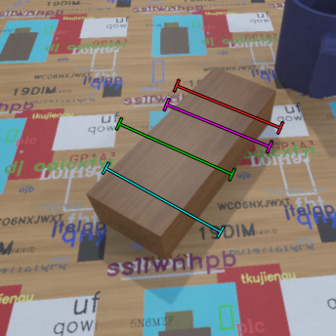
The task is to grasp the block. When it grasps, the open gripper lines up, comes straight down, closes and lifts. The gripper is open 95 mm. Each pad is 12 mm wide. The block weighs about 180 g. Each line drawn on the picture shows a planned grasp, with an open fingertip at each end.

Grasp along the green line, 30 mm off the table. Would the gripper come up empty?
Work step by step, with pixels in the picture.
Open fingertips: (119, 123) and (232, 174)
Way in: clear.
The fingers overlap it by 3 mm from their tips.
Width at the pads: 57 mm
Once gripped, the pads press on it head-on.
Weight: about 180 g
Center of mass: (193, 151), 15 mm horizontally from the middle of where it's gripped
The pads can hold that.
Answer: No.
